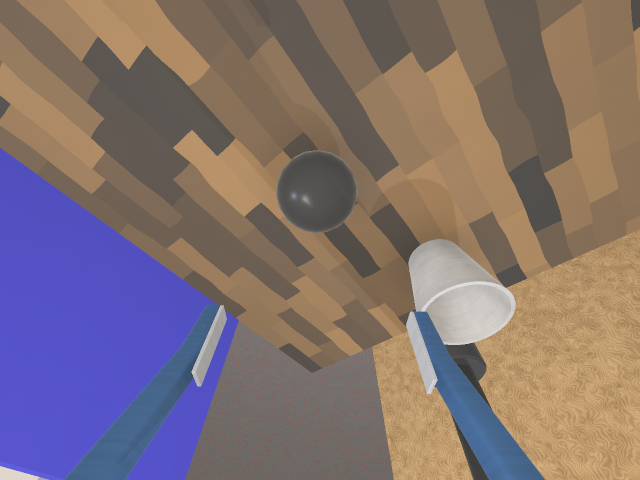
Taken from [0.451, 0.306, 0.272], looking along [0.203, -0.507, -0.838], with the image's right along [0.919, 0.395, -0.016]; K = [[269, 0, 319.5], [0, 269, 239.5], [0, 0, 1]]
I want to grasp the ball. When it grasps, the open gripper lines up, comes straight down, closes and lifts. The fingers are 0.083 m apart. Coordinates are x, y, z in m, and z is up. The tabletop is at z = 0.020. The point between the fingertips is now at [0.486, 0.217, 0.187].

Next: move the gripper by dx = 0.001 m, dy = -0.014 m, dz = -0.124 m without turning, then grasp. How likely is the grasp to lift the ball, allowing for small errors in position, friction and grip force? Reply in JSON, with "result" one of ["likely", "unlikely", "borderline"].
{"result": "borderline"}

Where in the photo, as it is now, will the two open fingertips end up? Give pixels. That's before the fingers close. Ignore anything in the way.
[267, 211] and [362, 215]

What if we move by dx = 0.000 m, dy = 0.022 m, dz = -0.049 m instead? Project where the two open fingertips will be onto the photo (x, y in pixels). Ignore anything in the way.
[260, 221] and [407, 226]

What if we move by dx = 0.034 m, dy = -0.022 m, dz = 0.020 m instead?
[273, 396] and [453, 402]

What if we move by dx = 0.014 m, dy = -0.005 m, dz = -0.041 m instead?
[267, 272] and [405, 276]

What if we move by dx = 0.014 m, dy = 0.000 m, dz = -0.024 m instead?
[264, 285] and [418, 290]

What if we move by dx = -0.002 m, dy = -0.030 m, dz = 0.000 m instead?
[209, 348] and [372, 353]

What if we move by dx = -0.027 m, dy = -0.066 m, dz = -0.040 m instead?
[183, 316] and [304, 320]

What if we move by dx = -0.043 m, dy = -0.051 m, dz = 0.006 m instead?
[115, 361] and [281, 366]

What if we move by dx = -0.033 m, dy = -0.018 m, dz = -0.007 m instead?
[155, 305] and [326, 310]
